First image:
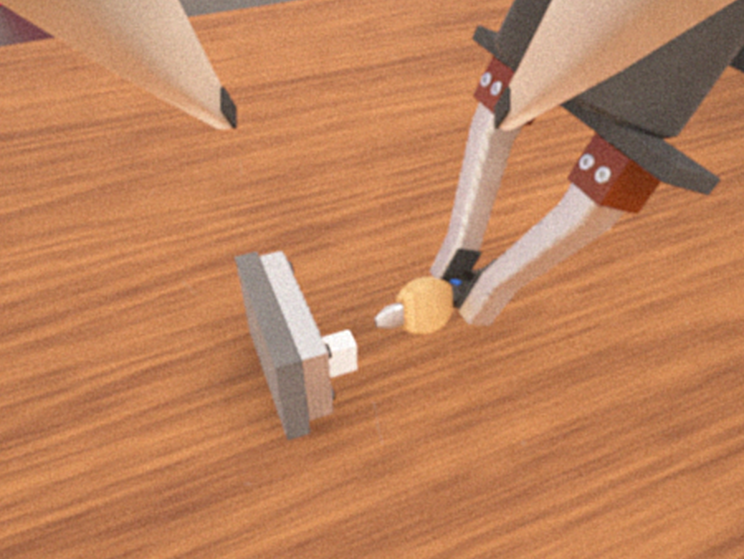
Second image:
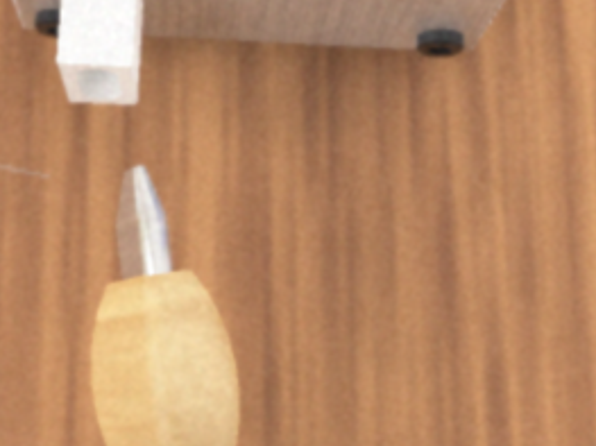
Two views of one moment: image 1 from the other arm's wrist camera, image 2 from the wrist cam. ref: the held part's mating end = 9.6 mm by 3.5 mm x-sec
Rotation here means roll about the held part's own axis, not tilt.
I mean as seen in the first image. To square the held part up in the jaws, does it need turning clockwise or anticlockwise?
clockwise
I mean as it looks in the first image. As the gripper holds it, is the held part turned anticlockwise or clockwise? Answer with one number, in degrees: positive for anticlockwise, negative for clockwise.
22
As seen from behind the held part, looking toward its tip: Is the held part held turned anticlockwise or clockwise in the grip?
clockwise
